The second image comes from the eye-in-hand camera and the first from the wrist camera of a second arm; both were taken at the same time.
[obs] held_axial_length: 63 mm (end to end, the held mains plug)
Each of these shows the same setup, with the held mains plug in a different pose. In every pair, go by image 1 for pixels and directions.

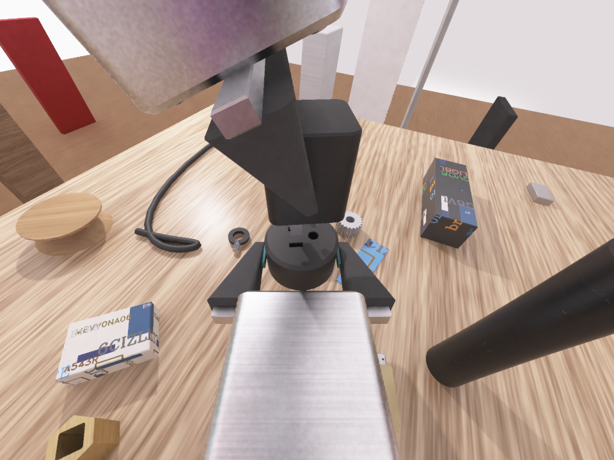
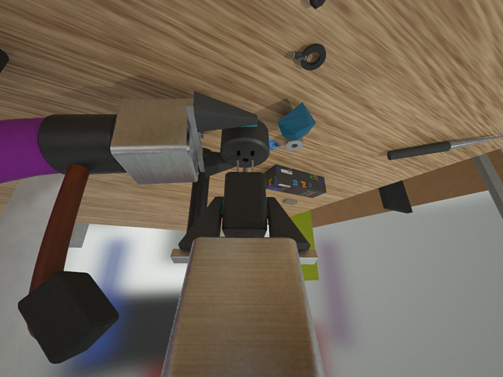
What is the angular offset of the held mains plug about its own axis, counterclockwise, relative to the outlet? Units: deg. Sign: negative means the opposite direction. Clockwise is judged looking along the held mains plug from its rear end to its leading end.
0
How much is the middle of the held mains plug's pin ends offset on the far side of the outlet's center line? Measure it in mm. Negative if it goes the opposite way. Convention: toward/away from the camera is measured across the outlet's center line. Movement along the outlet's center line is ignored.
0
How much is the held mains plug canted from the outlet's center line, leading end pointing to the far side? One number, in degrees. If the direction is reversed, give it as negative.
0
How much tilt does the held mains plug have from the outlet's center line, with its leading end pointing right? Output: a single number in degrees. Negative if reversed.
0
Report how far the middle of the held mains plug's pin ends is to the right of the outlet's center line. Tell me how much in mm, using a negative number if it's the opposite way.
0
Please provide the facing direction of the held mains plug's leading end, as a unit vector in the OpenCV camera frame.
[-0.01, 0.67, 0.74]

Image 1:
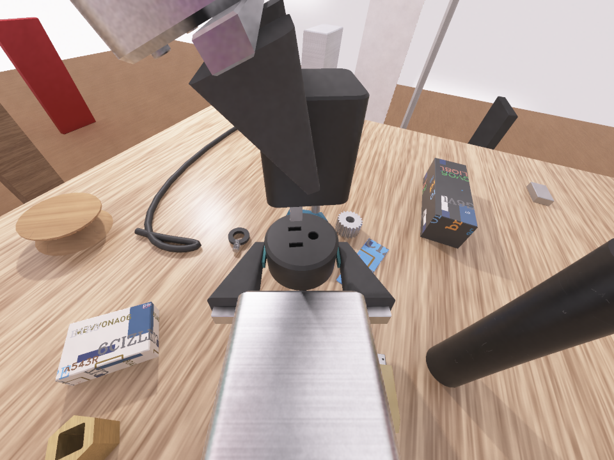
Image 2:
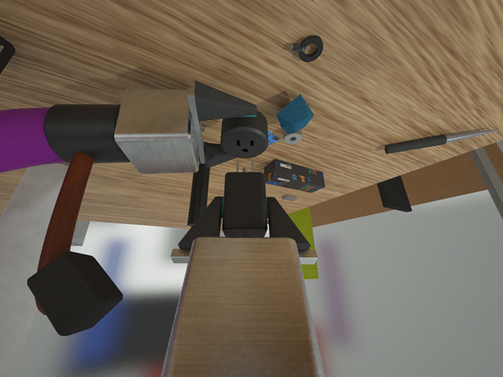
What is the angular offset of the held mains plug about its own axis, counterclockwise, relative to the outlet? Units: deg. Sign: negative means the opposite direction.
0
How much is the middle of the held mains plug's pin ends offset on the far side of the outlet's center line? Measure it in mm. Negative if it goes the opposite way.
0
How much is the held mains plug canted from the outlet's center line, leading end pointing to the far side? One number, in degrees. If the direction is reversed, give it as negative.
0
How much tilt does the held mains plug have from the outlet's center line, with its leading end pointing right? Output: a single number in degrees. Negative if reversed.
0
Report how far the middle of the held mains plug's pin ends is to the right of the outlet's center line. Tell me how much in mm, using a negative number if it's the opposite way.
0
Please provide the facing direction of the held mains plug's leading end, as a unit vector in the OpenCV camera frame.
[-0.01, 0.67, 0.74]

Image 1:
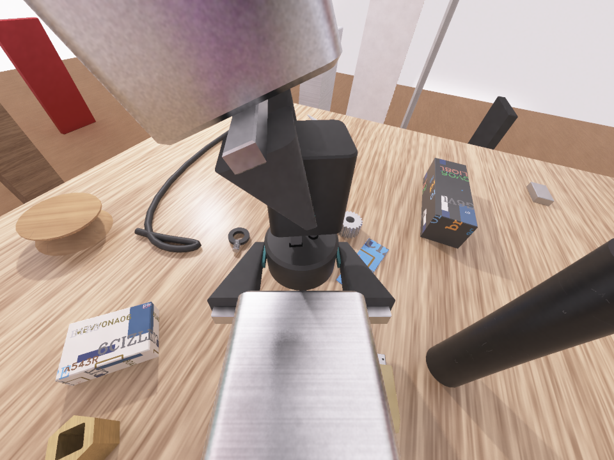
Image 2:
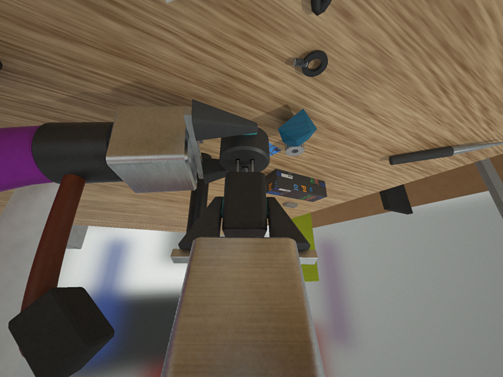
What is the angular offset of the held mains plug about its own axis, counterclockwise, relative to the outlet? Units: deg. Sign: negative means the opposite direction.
0
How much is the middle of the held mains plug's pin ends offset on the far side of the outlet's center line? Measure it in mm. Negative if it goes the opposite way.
0
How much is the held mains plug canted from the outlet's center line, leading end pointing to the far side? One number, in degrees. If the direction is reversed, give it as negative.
0
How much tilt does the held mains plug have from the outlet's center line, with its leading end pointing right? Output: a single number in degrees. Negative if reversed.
0
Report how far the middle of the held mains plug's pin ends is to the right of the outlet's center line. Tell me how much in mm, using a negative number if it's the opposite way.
0
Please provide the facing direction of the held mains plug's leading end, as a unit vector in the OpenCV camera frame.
[-0.01, 0.67, 0.74]

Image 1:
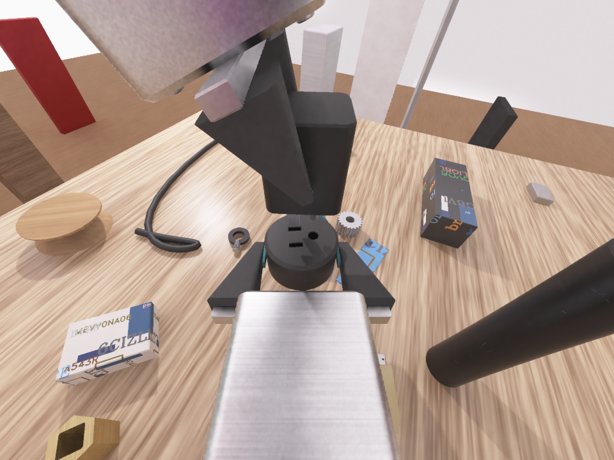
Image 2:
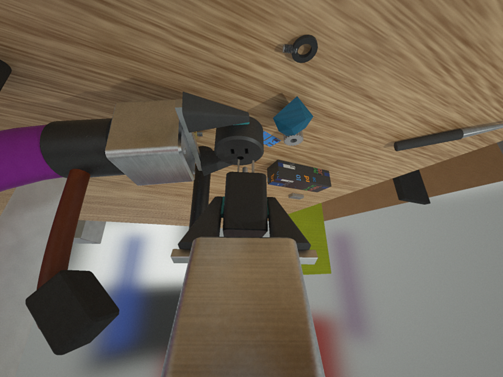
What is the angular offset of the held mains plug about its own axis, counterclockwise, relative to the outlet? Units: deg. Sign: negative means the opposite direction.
-7
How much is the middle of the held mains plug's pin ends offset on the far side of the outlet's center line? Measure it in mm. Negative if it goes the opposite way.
5
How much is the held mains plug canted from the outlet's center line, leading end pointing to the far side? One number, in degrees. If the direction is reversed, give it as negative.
1
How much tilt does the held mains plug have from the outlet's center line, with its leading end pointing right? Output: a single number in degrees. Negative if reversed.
0
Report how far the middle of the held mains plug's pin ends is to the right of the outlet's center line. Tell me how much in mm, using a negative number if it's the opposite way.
0
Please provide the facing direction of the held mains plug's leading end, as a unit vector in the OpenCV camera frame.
[-0.01, 0.66, 0.75]

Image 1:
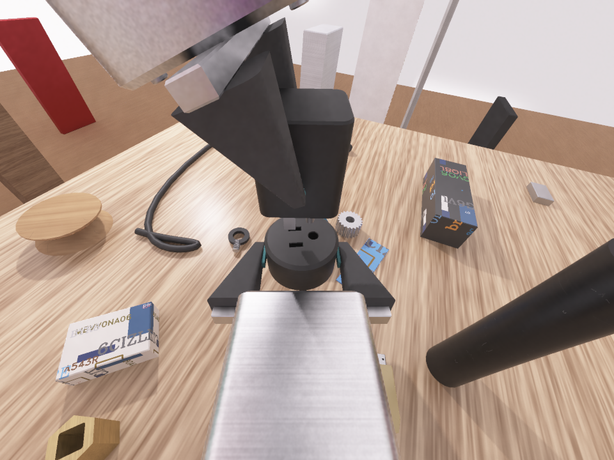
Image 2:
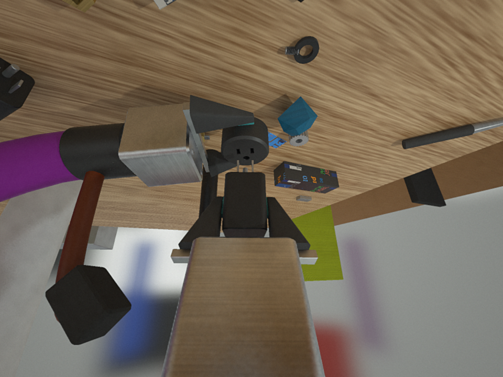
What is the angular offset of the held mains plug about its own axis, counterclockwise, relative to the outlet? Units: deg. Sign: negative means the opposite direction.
-6
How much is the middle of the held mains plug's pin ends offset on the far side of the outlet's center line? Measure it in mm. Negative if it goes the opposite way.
0
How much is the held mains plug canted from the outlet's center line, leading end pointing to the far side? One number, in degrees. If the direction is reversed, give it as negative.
0
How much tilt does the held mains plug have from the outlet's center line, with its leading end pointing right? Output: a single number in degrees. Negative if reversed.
0
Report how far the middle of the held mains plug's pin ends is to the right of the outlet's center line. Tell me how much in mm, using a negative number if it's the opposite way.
-3
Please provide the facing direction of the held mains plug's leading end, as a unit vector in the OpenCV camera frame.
[-0.01, 0.67, 0.74]
